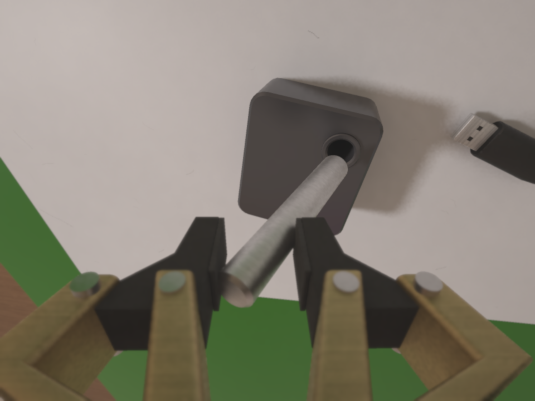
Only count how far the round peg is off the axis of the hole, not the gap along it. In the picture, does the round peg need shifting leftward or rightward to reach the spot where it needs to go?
It needs shifting rightward.
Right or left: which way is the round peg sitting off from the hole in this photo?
left
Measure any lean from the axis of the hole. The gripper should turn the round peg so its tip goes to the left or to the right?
So the tip goes to the left.
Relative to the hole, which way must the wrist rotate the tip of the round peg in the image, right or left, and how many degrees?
Left, 17.6 degrees
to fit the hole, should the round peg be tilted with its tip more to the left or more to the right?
left
